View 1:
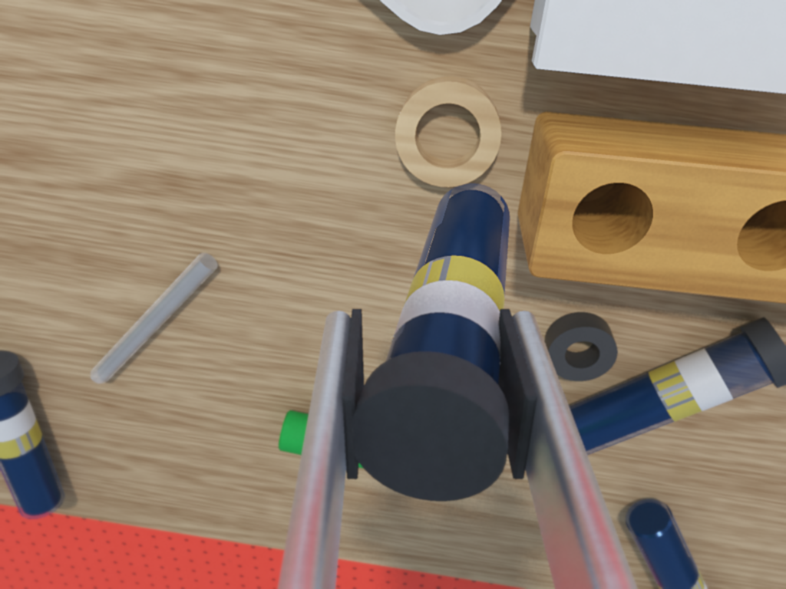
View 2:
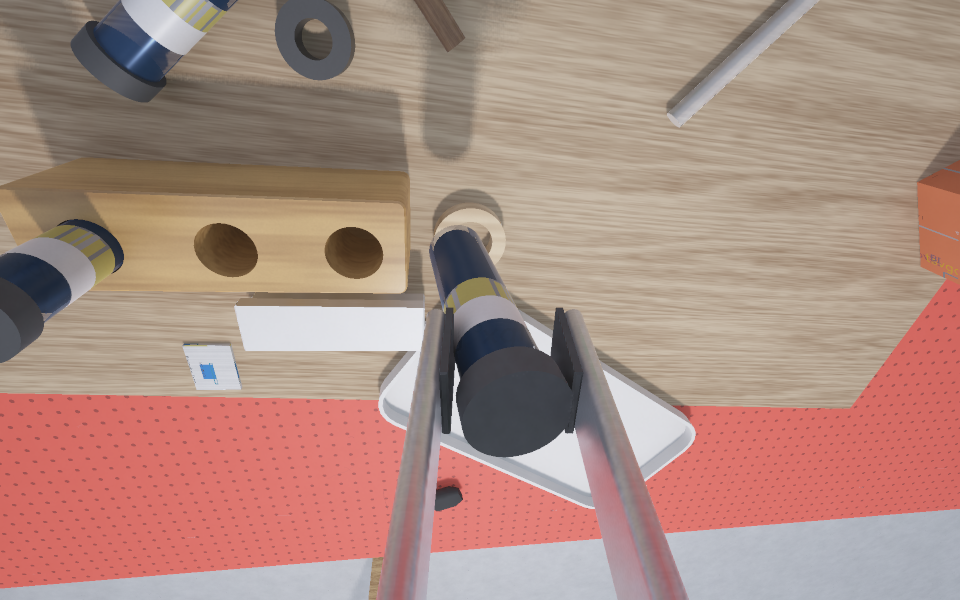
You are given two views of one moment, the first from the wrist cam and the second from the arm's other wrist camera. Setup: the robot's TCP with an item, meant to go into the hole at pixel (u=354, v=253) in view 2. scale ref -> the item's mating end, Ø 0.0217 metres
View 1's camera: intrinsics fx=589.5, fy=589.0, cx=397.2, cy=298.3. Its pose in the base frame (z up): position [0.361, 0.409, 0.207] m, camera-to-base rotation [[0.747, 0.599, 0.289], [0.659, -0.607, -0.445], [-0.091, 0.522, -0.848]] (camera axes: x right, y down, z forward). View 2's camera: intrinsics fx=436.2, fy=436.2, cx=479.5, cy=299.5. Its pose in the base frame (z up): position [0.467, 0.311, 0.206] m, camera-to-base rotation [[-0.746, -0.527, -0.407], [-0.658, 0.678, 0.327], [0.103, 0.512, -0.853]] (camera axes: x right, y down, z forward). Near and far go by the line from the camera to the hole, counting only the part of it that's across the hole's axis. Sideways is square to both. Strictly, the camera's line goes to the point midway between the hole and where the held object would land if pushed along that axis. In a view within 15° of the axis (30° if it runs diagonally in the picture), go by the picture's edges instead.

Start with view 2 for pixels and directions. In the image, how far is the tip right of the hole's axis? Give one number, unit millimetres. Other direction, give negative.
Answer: 39.6
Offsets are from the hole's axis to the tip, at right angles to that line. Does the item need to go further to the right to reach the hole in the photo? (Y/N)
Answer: N
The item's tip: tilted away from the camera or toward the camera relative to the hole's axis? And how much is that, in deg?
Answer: Away, 1 deg
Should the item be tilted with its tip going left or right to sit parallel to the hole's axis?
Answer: Right
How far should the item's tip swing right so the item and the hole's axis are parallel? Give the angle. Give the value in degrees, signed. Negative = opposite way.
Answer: 5
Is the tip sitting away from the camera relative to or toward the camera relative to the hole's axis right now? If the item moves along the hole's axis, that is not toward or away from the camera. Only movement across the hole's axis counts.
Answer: Toward
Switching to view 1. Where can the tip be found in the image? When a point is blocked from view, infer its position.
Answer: (472, 217)
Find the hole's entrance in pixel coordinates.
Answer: (612, 219)
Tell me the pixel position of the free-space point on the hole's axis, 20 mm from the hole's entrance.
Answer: (628, 250)
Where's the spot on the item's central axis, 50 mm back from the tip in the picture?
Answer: (454, 307)
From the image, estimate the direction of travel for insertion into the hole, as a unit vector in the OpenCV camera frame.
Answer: [0.09, -0.52, 0.85]
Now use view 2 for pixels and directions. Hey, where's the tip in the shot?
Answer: (455, 249)
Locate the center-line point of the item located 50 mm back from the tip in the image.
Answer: (480, 315)
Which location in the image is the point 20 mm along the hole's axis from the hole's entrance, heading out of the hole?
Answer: (346, 277)
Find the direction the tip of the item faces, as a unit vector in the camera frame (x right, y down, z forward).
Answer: [-0.20, -0.50, 0.84]
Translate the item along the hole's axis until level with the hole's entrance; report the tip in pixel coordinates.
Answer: (455, 248)
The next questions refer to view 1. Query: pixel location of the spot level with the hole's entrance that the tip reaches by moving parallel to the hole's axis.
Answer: (472, 215)
